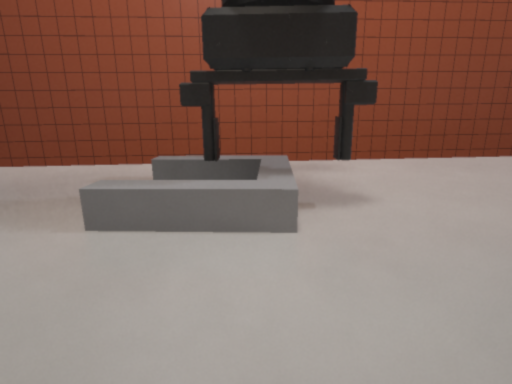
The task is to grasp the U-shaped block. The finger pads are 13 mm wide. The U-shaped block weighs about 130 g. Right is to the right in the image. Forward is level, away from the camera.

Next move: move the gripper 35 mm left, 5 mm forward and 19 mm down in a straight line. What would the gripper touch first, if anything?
The U-shaped block
